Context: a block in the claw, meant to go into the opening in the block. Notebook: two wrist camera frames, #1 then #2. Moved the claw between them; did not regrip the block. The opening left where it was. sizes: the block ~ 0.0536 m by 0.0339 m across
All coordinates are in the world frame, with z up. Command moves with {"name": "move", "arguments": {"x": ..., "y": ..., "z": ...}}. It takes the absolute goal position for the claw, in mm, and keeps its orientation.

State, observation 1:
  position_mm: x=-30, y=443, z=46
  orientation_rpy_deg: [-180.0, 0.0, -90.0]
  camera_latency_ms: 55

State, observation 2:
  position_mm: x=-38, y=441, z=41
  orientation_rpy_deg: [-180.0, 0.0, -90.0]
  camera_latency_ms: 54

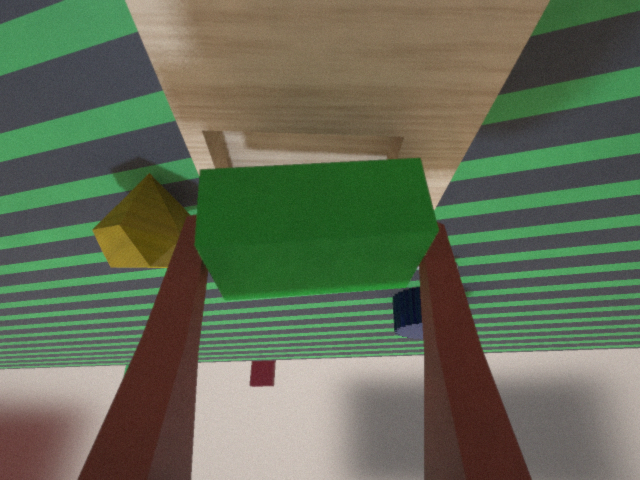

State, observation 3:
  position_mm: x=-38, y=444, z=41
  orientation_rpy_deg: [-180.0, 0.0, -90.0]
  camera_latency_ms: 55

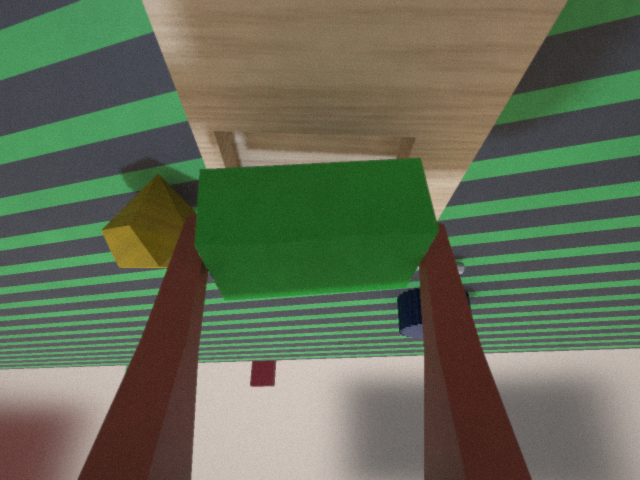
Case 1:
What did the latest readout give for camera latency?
55 ms
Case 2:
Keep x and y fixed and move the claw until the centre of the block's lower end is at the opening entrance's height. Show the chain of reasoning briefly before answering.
Now at x=-38, y=444, z=41
Move by x=0, y=0, z=-14
x: -38 + 0 = -38
y: 444 + 0 = 444
z: 41 - 14 = 27
So: {"name": "move", "arguments": {"x": -38, "y": 444, "z": 27}}
